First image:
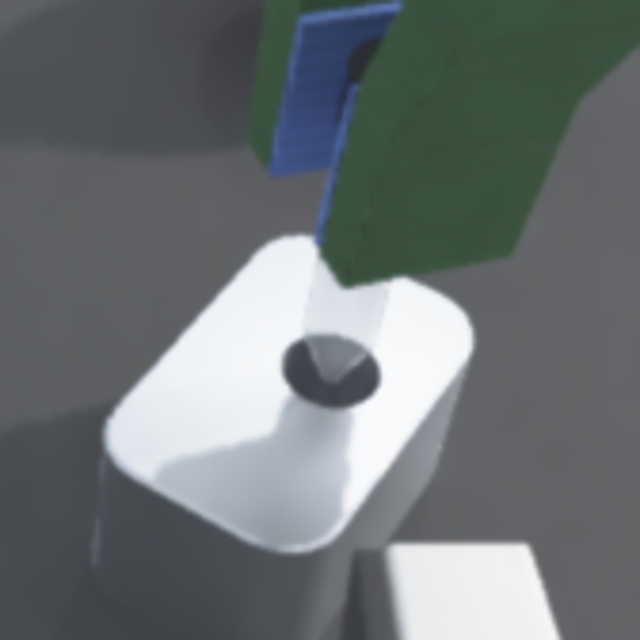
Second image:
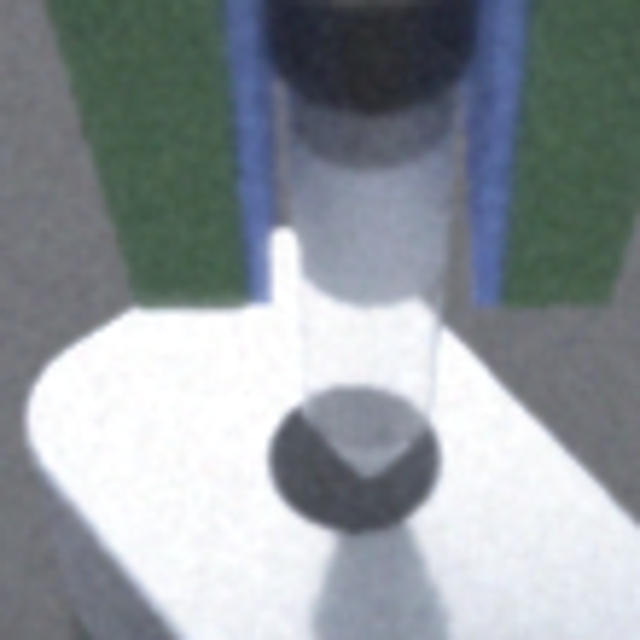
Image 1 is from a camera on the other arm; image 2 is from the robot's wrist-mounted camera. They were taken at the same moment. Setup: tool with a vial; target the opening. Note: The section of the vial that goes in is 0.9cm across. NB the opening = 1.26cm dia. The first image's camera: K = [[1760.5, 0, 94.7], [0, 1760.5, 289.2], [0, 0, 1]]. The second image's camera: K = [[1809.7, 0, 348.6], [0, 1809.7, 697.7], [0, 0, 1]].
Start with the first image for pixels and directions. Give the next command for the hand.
It's lined up and straight, so slide it straight in.
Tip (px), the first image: [330, 376]
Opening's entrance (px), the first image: [330, 370]
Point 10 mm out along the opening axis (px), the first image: [344, 312]
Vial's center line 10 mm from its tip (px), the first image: [343, 318]
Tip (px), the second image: [368, 462]
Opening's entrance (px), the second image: [354, 457]
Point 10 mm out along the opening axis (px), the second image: [353, 372]
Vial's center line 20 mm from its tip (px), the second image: [369, 278]
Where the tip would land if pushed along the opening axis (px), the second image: [368, 464]
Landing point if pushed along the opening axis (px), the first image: [330, 376]
